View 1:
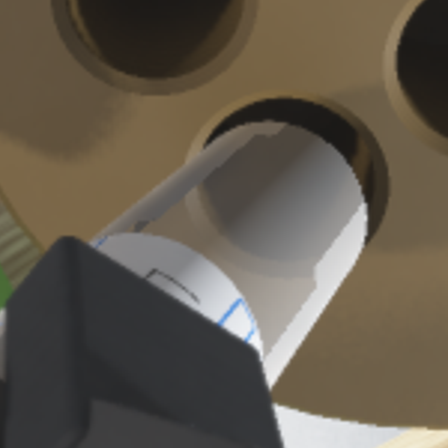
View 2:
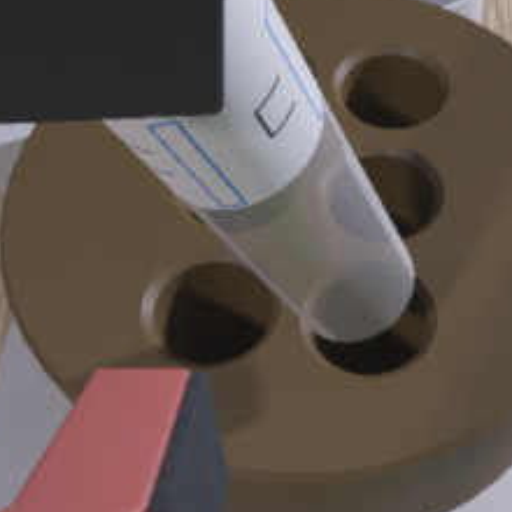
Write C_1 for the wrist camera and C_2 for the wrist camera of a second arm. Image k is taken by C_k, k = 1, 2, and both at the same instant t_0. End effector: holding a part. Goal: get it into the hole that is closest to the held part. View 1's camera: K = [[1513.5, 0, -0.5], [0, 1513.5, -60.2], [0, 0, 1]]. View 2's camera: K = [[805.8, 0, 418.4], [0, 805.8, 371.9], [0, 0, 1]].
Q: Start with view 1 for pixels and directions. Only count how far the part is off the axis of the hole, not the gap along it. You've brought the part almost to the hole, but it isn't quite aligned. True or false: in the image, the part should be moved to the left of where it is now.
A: False

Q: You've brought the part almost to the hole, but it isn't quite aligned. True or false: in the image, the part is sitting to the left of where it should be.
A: True

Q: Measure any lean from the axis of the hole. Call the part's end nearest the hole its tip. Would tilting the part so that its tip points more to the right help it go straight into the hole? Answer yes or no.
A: no

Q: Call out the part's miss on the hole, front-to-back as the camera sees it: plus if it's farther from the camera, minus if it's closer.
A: -2.3 mm

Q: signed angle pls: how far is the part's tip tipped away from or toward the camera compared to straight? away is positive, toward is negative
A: +8°

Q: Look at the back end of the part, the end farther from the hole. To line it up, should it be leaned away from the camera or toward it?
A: Away
